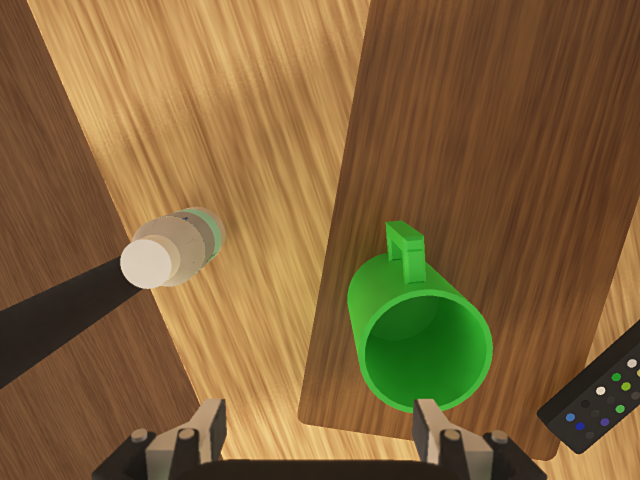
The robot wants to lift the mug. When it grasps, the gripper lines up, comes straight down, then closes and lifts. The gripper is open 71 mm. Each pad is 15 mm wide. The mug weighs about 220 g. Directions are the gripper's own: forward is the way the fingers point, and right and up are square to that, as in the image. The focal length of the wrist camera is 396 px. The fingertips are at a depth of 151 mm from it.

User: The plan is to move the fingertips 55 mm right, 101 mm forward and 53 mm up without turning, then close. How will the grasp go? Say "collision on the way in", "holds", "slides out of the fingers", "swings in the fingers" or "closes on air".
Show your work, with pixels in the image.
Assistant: Open fingertips: (352, 234) and (469, 234)
Their height above the table: 69 mm
Way in: clear.
The fingers overlap it by 15 mm from their tips.
Width at the pads: 12 mm
Once gripped, the pads press on it head-on.
Weight: about 220 g
Center of mass: (404, 309), 55 mm horizontally from the middle of where it's gripped
The pads can hold that.
Answer: holds
